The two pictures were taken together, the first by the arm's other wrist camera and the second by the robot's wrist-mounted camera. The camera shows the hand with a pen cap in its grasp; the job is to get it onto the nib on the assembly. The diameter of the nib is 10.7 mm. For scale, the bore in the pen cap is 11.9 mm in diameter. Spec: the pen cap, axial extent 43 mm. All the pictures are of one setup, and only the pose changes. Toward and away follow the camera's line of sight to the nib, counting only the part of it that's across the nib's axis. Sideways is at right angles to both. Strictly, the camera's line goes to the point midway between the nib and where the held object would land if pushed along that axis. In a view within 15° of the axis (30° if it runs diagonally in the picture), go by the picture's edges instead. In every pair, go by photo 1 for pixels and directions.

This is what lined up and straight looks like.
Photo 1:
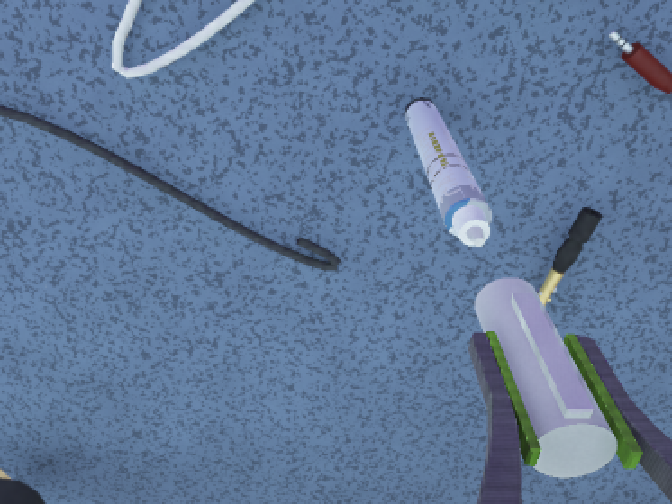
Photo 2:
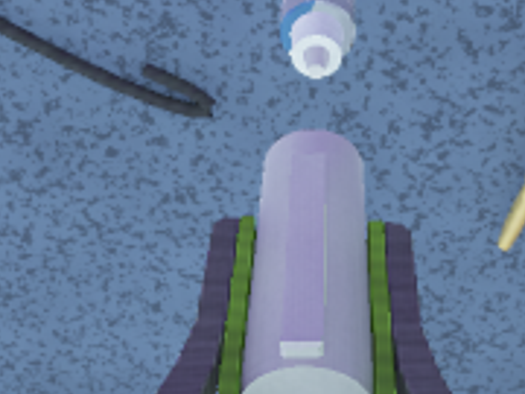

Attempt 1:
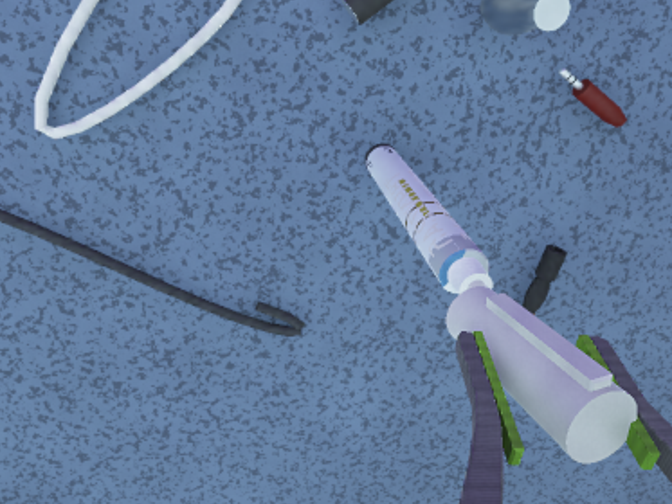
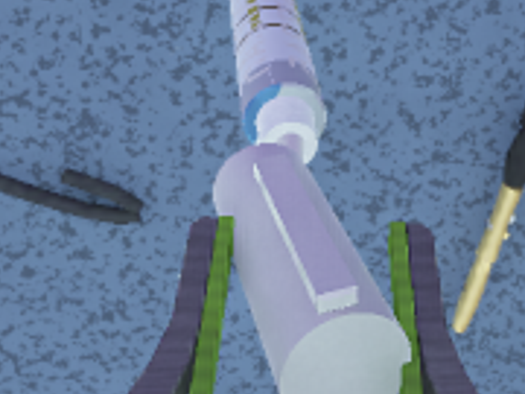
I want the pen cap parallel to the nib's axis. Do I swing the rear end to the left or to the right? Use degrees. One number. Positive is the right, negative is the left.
-11
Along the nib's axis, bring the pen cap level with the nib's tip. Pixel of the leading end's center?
(463, 299)

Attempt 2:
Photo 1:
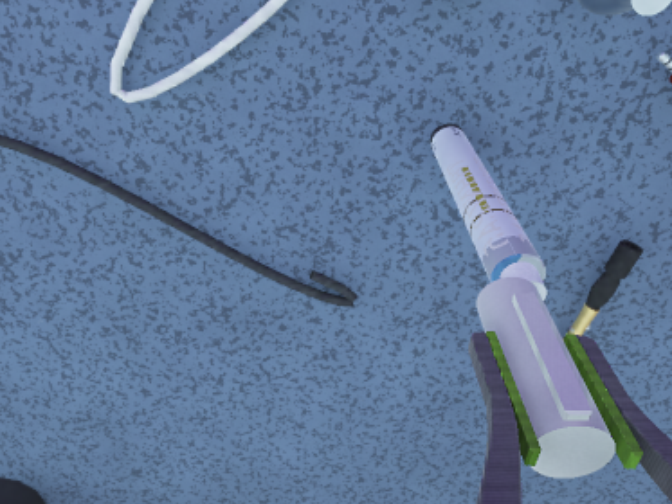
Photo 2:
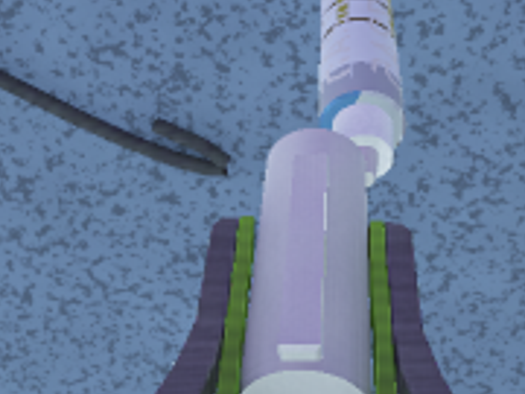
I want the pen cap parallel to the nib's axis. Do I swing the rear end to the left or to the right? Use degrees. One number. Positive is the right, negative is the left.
2
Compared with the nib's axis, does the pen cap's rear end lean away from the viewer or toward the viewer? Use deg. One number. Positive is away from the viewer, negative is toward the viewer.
1
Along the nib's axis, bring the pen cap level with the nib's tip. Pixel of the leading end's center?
(506, 299)

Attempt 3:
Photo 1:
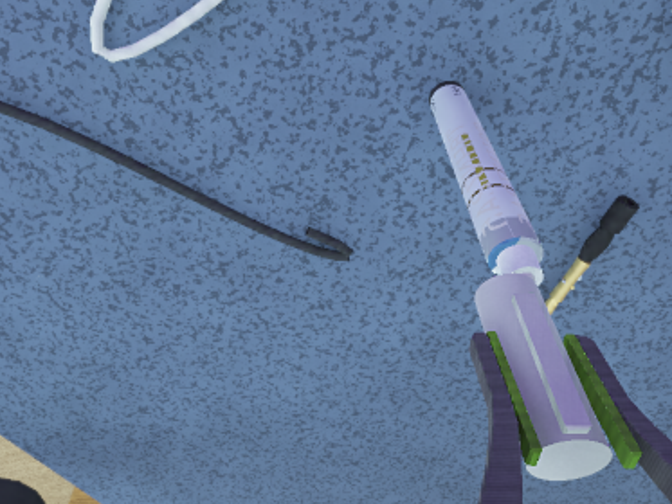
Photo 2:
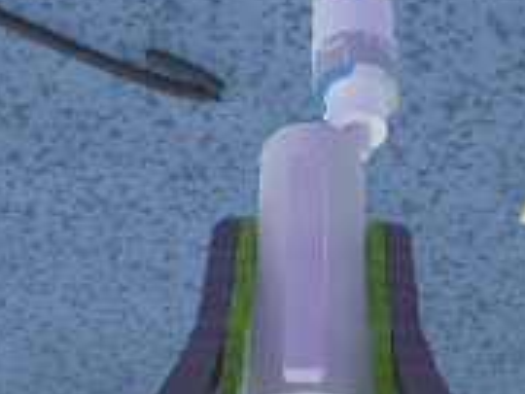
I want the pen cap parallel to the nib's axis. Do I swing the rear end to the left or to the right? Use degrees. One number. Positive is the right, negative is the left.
0
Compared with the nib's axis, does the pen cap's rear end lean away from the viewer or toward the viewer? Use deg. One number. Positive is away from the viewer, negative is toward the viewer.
0
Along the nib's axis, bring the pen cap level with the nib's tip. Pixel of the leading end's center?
(503, 288)
